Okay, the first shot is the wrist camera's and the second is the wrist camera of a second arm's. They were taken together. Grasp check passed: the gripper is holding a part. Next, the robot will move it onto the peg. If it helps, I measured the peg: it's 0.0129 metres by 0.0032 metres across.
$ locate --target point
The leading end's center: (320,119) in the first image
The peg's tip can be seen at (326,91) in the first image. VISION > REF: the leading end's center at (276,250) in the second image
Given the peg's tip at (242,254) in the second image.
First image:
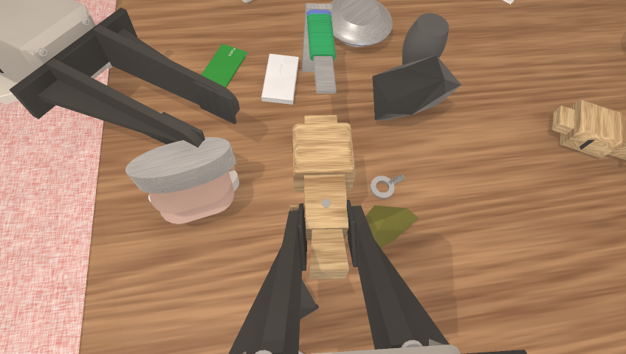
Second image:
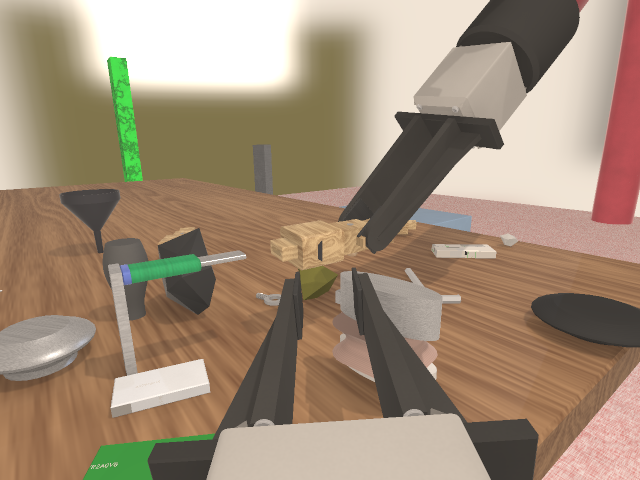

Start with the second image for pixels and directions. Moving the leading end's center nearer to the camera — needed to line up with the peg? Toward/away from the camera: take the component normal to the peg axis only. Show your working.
The second image: leading end at (276,250), peg at (242,254)
The first image: leading end at (320,119), peg at (326,91)
Let g be the gap along the axis, d the offset away from the second image's camera, and s the offset downward in the second image
s ≈ 1.4 mm
In the second image it looks 21.9 mm out along the axis: 0.94 g - 0.33 d = 21.9
In the first image it looks -5.0 mm across the axis (right is positive): 0.89 d - 0.45 s = -5.0
Solving: g = 21.6 mm, d = -4.9 mm
Answer: no
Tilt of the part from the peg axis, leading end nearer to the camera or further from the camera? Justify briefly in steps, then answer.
Leading end at (276,250)
50 mm back along its center line: (339,238)
If it were straight, that would be at (338,240)
The difference has a component of 1.5 px nearer to the camera
At about 0.78 px/mm, that's 1.5 / 0.78 = 1.9 mm
Its back end leans asin(1.9 / 50) = 2° that way, so its leading end points further from the camera
Answer: further
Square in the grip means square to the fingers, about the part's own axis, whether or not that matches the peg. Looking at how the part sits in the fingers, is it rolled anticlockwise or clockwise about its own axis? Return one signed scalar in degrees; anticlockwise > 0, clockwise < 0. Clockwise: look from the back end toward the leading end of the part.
-4
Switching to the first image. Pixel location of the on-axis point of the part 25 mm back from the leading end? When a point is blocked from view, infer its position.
(322,155)
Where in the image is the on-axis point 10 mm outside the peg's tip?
(327,104)
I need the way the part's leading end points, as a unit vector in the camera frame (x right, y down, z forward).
[-0.03, -0.88, 0.47]
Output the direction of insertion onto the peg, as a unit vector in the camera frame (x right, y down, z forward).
[-0.06, -0.90, 0.44]
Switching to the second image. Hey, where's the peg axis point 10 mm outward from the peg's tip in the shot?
(257,252)
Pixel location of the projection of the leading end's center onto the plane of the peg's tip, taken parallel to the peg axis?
(245,256)
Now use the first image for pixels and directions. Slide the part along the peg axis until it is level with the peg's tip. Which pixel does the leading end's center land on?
(318,91)
